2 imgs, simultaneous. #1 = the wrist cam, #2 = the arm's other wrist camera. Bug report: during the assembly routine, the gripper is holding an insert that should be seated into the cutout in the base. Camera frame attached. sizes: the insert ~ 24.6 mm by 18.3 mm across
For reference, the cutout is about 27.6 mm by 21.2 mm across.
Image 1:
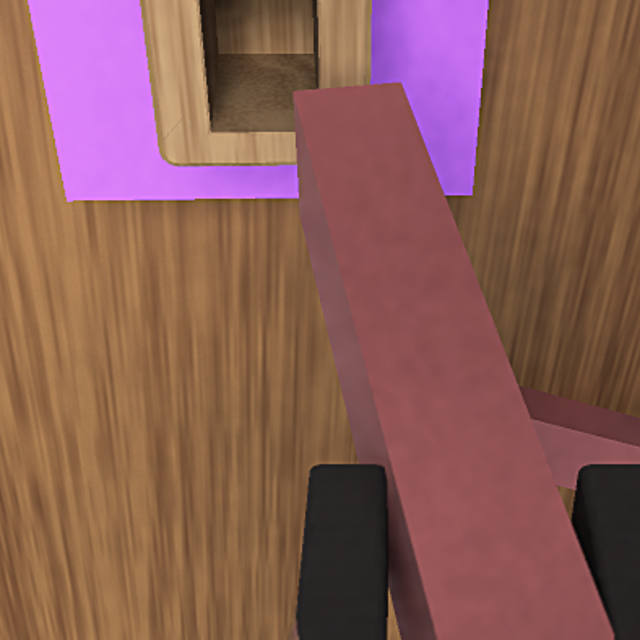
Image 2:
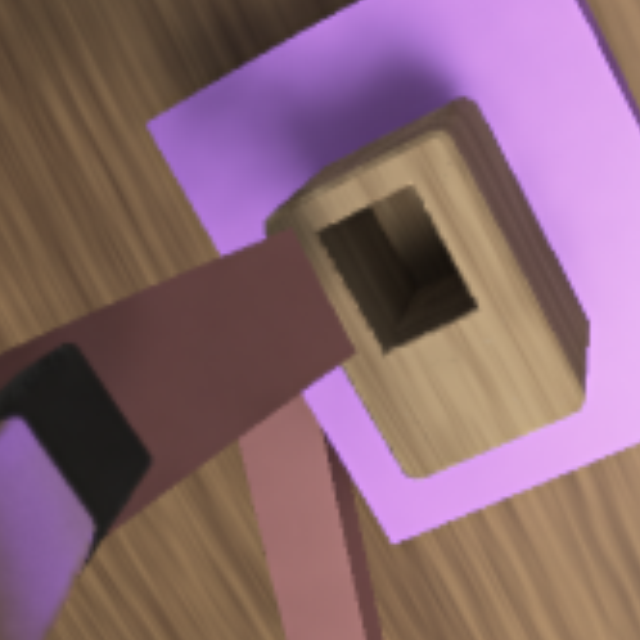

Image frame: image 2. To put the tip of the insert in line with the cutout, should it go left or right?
Right
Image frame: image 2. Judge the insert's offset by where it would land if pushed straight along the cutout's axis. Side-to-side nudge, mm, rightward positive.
16.3 mm
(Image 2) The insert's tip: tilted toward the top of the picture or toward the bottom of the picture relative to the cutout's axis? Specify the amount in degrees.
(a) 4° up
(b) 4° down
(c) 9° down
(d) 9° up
b
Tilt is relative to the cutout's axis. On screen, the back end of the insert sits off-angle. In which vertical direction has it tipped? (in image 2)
Up
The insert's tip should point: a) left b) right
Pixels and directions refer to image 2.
a
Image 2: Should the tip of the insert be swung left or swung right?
It should be swung left.
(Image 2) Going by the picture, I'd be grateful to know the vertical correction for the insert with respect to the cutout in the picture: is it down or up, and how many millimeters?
Up, 0.7 mm
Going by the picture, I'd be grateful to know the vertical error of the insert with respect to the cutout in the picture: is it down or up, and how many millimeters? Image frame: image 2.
Down, 0.7 mm
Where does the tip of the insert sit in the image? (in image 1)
(348, 151)
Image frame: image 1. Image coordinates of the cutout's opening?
(261, 61)
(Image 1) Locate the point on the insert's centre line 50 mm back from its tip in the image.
(407, 345)
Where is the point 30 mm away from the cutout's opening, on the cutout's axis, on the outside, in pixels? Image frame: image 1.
(260, 129)
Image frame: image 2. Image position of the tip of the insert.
(283, 311)
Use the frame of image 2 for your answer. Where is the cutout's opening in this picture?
(397, 270)
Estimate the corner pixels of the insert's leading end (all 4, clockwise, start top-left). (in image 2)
(212, 272), (291, 227), (357, 352), (276, 392)
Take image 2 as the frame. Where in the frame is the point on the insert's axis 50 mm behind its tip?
(134, 396)
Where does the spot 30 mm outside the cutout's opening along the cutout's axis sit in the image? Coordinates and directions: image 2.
(366, 320)
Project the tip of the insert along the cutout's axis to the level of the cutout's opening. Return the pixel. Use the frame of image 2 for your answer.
(315, 273)
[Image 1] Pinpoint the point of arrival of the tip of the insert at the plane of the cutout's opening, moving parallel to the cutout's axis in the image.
(341, 97)
